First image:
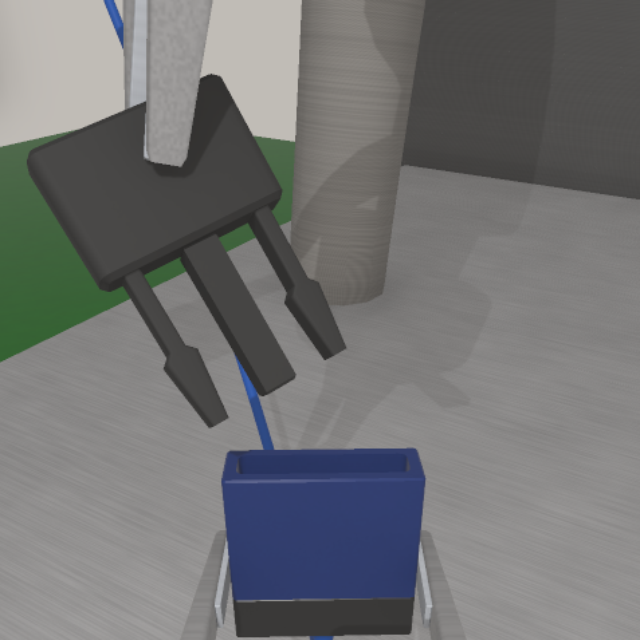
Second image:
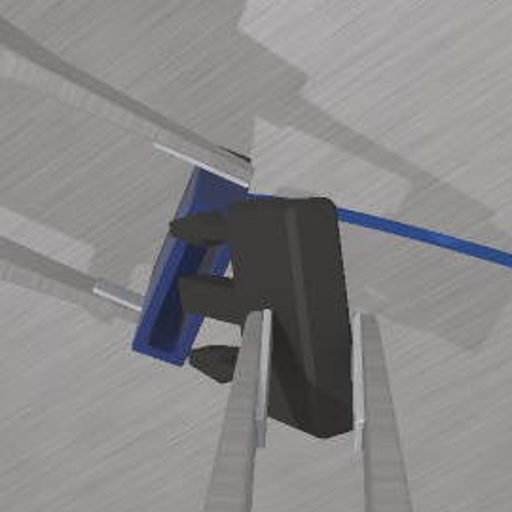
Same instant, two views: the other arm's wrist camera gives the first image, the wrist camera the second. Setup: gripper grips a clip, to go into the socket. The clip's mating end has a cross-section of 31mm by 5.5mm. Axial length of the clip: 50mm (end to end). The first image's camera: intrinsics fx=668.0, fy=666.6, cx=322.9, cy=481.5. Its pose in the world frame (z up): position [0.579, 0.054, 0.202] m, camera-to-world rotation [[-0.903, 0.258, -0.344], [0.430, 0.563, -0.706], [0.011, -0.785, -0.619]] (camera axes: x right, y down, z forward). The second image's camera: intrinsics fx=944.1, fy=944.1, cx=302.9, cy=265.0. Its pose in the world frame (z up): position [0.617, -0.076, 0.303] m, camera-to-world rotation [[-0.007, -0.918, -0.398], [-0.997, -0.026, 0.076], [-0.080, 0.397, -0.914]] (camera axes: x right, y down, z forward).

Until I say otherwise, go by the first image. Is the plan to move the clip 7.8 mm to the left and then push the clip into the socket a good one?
No. That move goes the wrong way. Tilt the clip's rear end 29 degrees to the right and 21 degrees nearer to the camera, pivoting on its tip. Turn it 26 degrees clockwise, as seen from its rear end. Shift the clip 7.8 mm to the right. Then push it straight in.
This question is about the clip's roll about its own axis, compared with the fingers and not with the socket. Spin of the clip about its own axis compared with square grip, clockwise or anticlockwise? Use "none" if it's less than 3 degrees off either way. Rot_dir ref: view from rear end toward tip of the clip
Anticlockwise
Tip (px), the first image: (278, 387)
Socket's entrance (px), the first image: (323, 463)
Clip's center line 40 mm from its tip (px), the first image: (156, 175)
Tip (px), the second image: (192, 291)
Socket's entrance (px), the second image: (186, 288)
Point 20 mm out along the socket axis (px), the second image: (177, 336)
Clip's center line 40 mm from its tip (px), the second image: (295, 313)
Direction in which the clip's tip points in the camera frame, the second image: [-0.50, -0.06, 0.87]
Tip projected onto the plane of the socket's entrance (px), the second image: (198, 256)
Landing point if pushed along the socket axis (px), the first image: (281, 465)
